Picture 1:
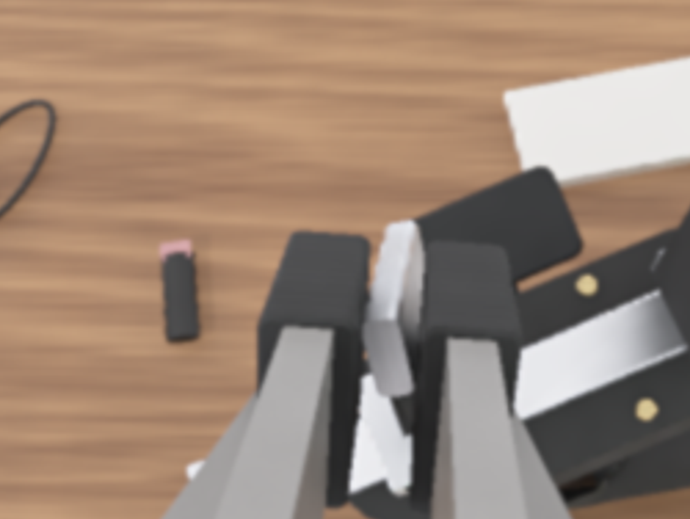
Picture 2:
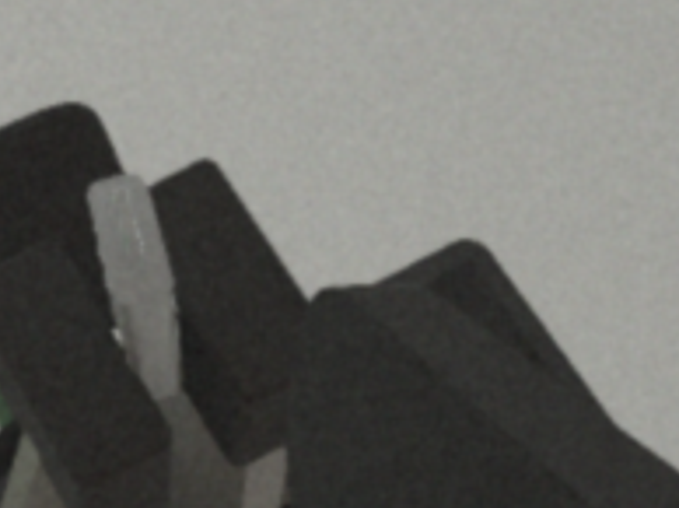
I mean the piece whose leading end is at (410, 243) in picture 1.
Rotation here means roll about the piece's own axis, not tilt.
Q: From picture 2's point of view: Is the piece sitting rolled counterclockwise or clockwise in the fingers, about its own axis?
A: Clockwise

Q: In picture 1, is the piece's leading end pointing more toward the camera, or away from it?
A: Away

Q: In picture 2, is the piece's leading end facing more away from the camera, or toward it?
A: Toward

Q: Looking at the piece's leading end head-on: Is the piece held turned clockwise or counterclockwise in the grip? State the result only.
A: Clockwise

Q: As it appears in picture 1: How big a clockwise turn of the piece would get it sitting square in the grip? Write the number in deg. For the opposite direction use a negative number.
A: 16
